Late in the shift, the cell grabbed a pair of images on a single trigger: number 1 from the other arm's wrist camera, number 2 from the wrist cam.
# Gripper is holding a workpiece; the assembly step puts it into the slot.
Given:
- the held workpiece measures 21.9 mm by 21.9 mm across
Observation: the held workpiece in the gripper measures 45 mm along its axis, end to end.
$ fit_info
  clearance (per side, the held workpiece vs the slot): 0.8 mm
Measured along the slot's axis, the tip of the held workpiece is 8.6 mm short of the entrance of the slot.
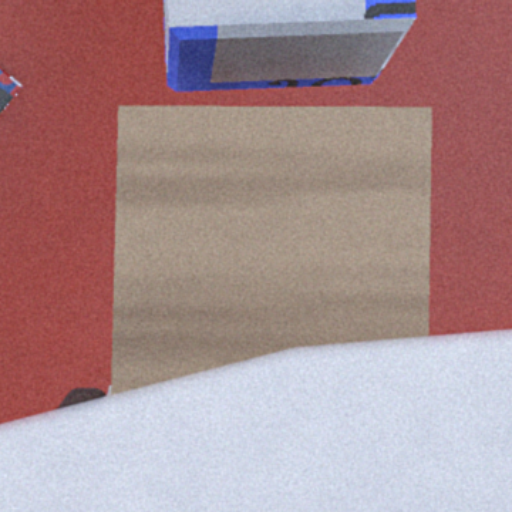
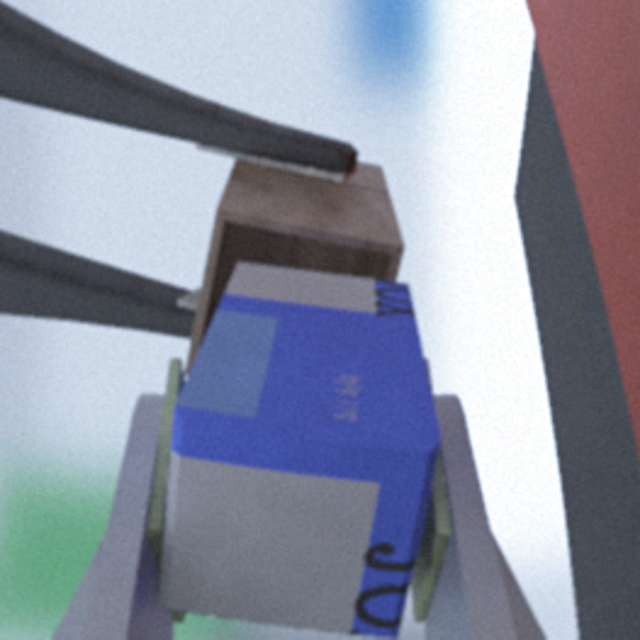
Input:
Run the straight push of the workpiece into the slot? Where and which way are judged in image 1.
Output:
No. Tilt the workpiece's rear end 4° to the right and 3° further from the camera, pivoting on its leading end. Turn it 5° clockwise, as seen from its rear end. Move the workpiece 3 mm nearer to the camera. Then guide it straight in.
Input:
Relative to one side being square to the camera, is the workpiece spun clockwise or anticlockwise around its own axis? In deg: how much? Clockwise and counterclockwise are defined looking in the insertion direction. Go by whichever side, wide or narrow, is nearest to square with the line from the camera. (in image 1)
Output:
6° anticlockwise
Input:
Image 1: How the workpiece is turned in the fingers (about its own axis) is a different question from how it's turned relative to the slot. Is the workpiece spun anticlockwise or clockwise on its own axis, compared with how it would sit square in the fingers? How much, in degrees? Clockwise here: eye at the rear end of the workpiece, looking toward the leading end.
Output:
7° clockwise
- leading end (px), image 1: [282, 63]
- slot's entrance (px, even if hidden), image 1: [275, 144]
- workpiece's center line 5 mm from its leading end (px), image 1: [280, 11]
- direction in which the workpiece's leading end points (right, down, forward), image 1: [0.04, 1.00, -0.01]
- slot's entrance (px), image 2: [291, 315]
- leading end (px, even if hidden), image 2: [313, 349]
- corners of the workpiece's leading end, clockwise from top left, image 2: [245, 267], [400, 287], [378, 424], [230, 405]
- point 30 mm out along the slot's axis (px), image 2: [283, 423]
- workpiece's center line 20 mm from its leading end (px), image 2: [306, 415]
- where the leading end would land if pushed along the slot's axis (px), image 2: [313, 322]
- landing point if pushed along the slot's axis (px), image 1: [280, 152]
